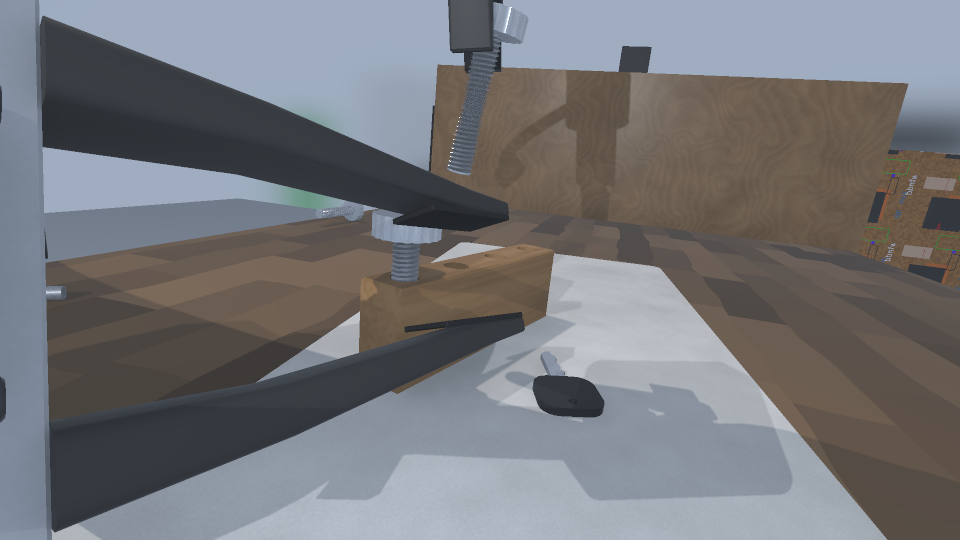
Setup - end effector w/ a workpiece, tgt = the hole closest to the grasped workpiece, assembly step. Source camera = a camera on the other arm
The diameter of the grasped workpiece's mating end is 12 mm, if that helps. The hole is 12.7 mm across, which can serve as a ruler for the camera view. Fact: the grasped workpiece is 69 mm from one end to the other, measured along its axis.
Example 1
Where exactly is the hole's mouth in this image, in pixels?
(456, 265)
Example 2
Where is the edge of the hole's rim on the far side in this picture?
(456, 262)
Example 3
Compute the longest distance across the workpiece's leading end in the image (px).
25 px
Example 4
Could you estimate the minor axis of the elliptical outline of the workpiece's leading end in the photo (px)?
3 px
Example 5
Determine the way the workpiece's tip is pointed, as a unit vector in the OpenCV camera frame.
[-0.24, 0.91, 0.33]
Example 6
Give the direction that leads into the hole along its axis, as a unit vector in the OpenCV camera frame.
[-0.09, 0.97, 0.24]
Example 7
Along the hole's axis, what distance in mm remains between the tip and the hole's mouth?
45.2 mm
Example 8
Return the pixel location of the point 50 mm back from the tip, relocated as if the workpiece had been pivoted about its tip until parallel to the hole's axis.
(467, 57)
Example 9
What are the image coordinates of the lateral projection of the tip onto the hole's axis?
(463, 172)
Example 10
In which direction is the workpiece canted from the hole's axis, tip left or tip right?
left
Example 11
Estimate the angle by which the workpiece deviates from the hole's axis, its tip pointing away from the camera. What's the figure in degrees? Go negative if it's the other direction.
+6
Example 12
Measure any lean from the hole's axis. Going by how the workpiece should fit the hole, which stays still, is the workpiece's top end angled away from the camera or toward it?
The top end is angled 6 degrees toward the camera.
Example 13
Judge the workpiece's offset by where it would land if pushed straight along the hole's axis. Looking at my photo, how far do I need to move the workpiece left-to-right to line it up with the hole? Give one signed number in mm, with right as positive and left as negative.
+2.4 mm
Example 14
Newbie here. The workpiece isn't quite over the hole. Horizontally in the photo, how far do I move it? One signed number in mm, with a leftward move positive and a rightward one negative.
-2.4 mm
